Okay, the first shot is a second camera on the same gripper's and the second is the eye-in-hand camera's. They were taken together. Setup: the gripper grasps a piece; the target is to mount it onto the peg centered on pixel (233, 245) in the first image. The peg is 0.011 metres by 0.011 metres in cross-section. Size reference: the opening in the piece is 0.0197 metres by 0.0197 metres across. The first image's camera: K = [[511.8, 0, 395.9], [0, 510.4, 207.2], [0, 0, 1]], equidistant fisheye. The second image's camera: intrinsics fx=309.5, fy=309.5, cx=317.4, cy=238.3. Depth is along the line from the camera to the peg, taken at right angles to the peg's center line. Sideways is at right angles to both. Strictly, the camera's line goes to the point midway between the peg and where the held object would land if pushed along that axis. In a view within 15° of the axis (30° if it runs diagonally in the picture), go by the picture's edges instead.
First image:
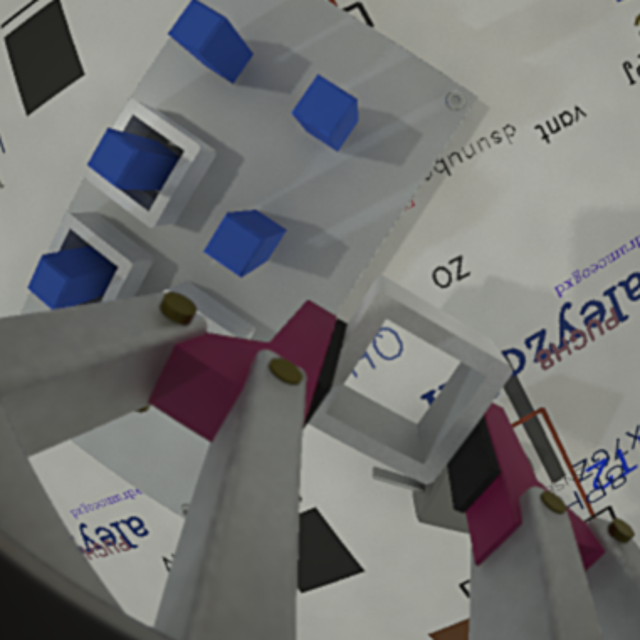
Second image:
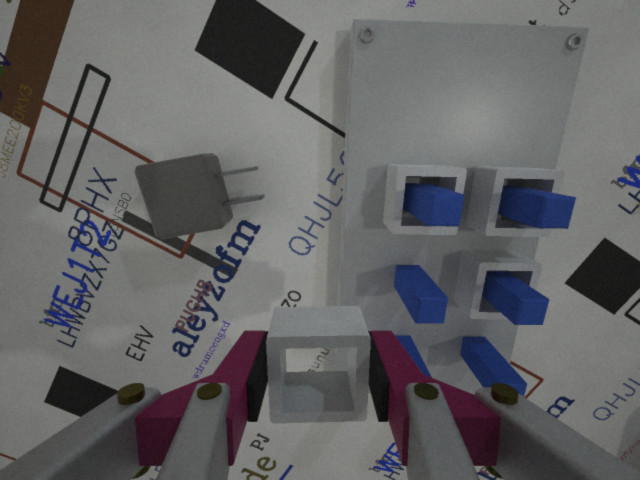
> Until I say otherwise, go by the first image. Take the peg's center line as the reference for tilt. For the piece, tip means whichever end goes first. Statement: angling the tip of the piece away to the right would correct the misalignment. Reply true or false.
false
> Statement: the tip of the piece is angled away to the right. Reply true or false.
true
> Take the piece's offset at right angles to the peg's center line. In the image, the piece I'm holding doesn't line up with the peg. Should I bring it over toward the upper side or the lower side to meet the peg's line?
upper
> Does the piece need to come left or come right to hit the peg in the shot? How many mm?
Left, 37.3 mm
